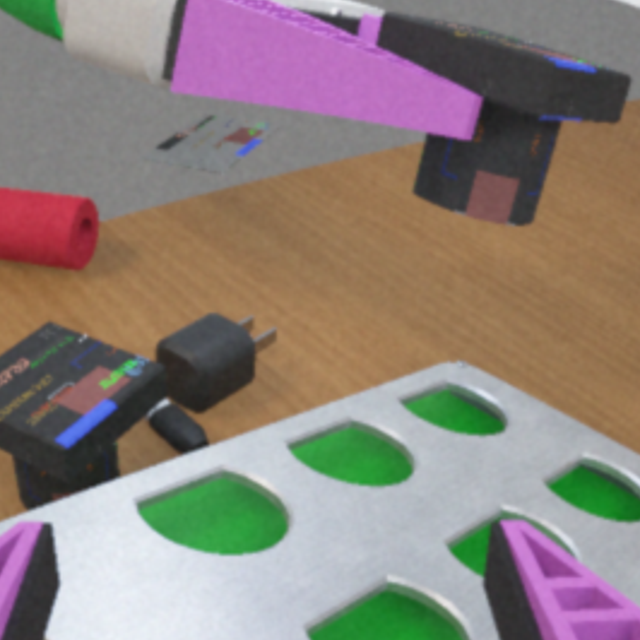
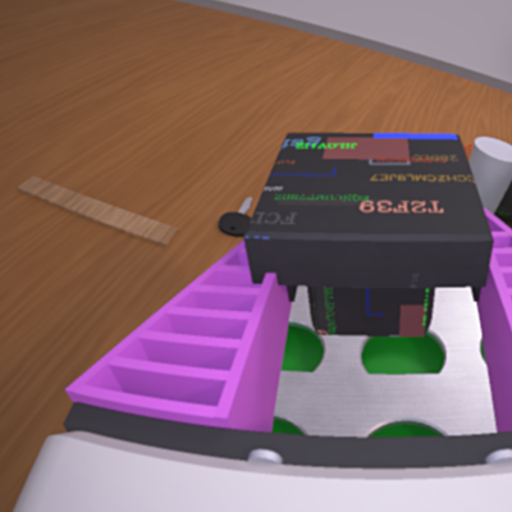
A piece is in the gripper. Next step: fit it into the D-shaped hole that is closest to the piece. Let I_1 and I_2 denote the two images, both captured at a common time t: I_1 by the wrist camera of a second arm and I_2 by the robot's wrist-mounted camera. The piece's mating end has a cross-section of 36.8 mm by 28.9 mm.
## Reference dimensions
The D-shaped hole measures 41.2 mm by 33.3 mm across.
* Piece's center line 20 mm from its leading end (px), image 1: [489, 134]
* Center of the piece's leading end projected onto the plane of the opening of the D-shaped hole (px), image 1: [400, 449]
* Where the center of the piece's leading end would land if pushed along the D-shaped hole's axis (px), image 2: [372, 442]
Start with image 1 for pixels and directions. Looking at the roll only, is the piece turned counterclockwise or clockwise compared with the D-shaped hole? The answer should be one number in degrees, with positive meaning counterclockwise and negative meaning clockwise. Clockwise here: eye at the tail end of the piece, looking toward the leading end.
0
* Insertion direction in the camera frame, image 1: [-0.19, 0.85, 0.49]
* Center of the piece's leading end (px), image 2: [371, 310]
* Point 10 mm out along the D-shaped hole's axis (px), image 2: [408, 448]
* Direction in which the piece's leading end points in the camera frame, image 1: [-0.19, 0.85, 0.49]
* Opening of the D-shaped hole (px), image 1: [351, 447]
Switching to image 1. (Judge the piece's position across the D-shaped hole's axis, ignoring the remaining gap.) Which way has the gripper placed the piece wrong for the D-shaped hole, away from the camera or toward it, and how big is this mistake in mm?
Away from the camera, 8 mm.
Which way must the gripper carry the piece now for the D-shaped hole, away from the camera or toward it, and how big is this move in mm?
Toward the camera, 8 mm.
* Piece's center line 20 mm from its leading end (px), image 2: [371, 259]
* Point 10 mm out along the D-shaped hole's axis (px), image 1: [359, 419]
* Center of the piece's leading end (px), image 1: [470, 202]
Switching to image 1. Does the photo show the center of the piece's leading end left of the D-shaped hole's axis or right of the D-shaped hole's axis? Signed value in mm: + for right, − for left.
+15
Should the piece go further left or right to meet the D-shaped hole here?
left
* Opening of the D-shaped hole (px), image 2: [406, 459]
